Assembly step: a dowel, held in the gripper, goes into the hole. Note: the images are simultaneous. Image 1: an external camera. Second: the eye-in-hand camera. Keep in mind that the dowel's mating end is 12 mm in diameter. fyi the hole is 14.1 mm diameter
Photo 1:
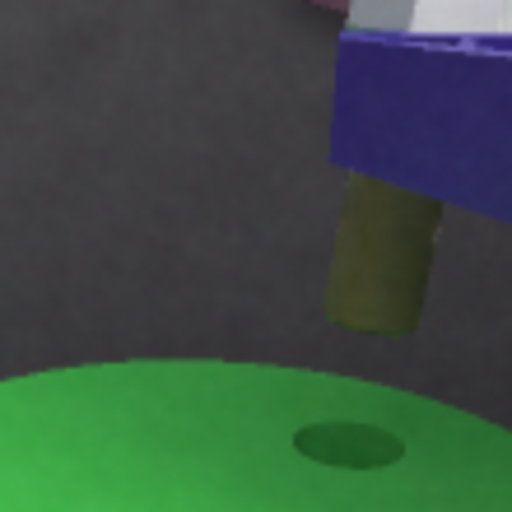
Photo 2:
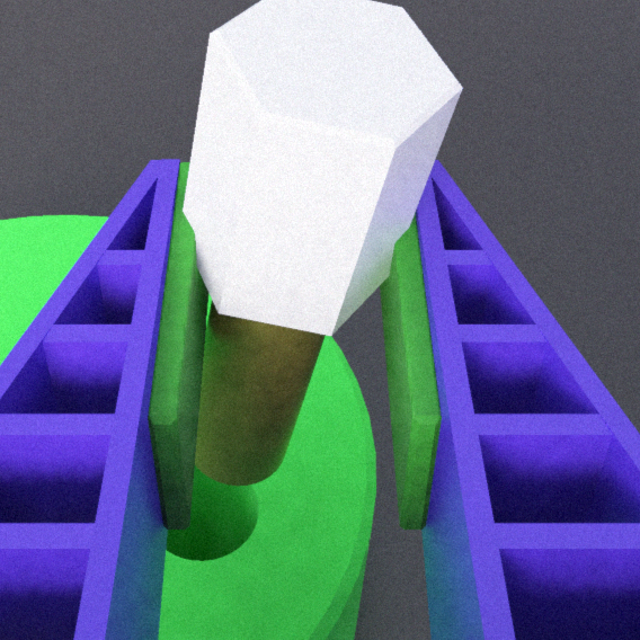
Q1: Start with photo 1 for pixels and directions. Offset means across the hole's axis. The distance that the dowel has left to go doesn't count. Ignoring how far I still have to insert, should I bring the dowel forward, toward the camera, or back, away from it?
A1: I should bring it forward.
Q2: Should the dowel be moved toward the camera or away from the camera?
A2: toward the camera
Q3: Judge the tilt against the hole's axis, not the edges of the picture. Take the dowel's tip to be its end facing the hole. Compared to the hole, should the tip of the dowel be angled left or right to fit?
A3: Right.
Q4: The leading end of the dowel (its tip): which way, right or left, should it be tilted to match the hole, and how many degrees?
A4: Right, 5°
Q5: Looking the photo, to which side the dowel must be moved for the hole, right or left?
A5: Left
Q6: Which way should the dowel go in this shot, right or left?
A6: It should go left.
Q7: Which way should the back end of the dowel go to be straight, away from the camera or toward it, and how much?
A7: Toward the camera, 7 degrees.
